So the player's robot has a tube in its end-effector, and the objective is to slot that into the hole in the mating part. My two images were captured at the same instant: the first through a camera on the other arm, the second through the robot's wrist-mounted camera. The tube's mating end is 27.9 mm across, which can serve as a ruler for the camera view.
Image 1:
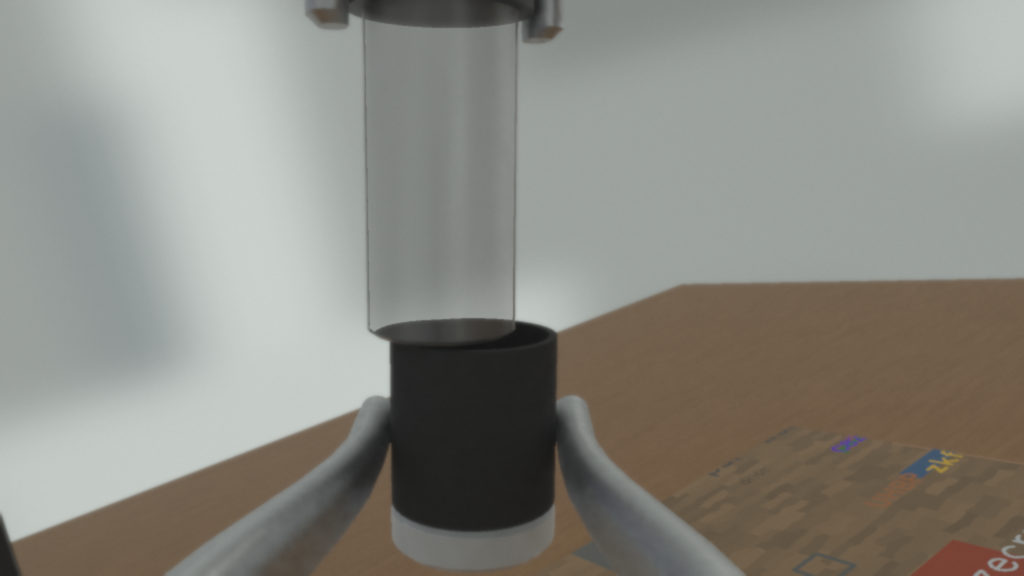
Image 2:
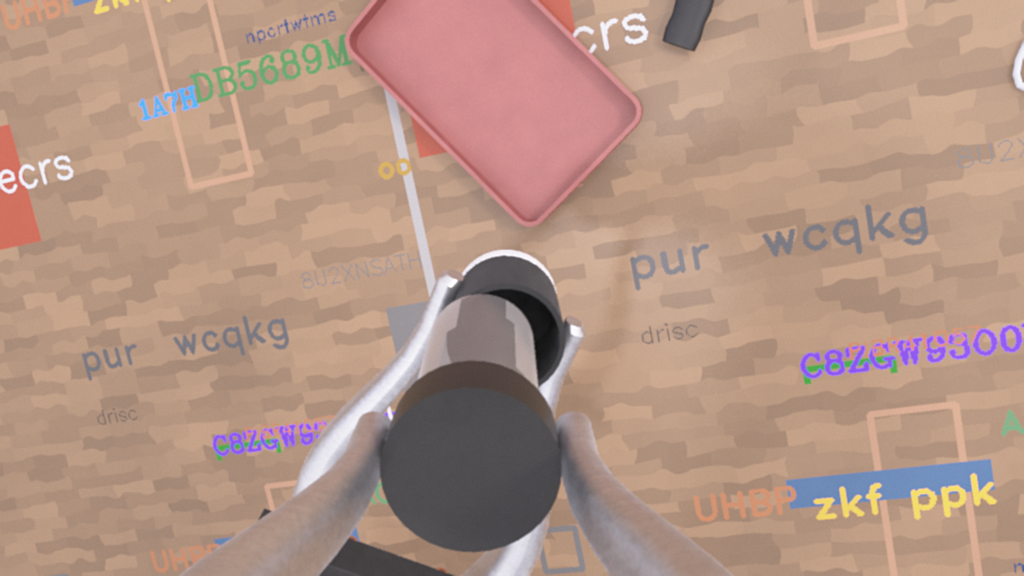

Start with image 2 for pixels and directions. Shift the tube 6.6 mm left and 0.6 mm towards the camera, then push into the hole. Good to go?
Not yet. That move goes the wrong way. Shift the tube 6.6 mm right and 0.6 mm towards the camera. Then guide it straight in.

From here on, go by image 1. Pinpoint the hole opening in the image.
[473, 333]

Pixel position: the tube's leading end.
[441, 331]

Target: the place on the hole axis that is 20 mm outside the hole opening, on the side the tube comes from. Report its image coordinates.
[474, 229]

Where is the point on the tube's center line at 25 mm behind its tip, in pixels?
[441, 199]

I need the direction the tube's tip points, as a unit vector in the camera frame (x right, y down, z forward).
[-0.01, 0.99, 0.15]

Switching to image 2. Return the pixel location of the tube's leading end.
[481, 343]

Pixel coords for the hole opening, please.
[505, 341]

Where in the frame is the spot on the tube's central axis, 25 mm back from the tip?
[478, 377]

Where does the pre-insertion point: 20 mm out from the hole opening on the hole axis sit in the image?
[506, 367]

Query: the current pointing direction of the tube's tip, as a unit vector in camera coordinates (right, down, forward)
[0.00, -0.26, 0.96]

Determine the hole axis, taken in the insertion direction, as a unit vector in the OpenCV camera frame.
[0.00, -0.26, 0.96]

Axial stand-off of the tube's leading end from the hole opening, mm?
0.8 mm

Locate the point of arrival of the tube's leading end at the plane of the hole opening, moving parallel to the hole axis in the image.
[481, 342]

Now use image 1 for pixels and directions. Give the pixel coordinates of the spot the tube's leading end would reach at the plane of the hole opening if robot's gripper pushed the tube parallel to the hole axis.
[441, 336]

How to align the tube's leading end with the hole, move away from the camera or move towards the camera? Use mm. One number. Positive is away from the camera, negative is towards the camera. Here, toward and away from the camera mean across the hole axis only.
2.4

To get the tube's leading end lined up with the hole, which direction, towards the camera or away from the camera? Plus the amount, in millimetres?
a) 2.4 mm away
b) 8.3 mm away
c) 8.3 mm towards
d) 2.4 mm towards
a

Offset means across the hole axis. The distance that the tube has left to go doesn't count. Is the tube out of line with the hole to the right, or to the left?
left

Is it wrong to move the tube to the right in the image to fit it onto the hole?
No
